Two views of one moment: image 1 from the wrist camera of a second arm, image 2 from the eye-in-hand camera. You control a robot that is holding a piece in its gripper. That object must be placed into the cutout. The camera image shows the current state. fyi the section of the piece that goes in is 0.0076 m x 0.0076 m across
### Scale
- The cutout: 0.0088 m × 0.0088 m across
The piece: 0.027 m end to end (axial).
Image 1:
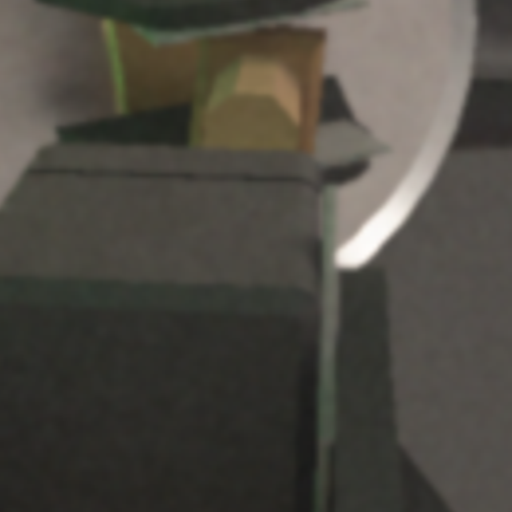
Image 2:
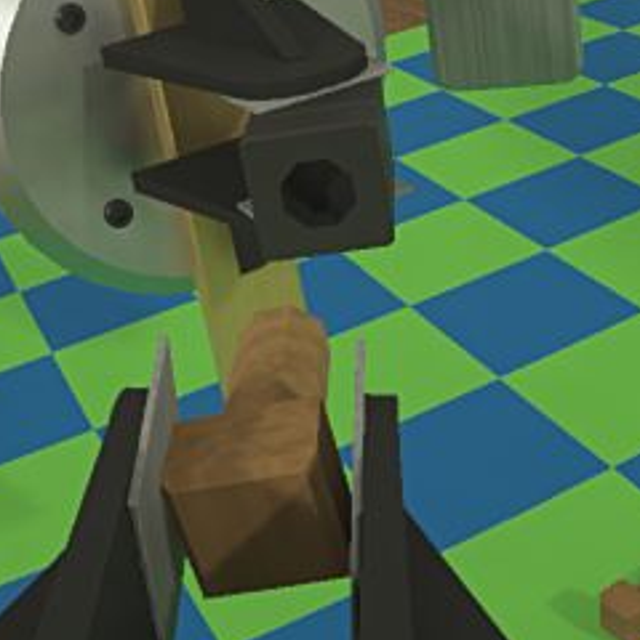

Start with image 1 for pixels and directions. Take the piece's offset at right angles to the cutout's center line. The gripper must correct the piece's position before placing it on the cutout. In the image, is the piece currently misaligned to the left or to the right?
To the right
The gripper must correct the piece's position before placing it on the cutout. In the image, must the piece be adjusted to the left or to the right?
To the left
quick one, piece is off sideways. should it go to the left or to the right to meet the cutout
to the left
